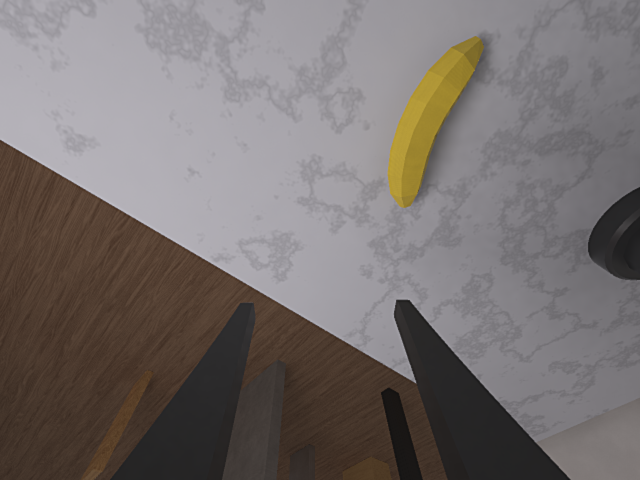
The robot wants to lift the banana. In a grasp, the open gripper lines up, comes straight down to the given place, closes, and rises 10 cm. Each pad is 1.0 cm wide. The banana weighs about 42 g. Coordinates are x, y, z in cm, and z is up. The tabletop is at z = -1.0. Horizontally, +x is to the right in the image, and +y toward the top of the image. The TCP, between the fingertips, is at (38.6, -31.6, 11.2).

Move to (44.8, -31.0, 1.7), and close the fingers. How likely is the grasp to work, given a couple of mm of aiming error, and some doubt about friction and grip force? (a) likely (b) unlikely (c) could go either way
b

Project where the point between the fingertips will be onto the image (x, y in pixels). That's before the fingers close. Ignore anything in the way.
(407, 202)

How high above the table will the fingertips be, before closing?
2.7 cm
